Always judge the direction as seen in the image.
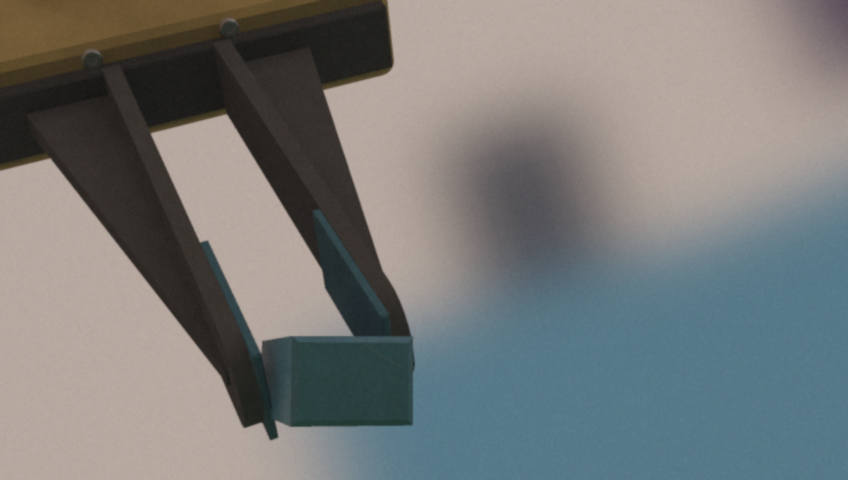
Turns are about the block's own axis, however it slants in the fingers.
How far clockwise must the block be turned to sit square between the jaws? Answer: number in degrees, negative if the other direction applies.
-17
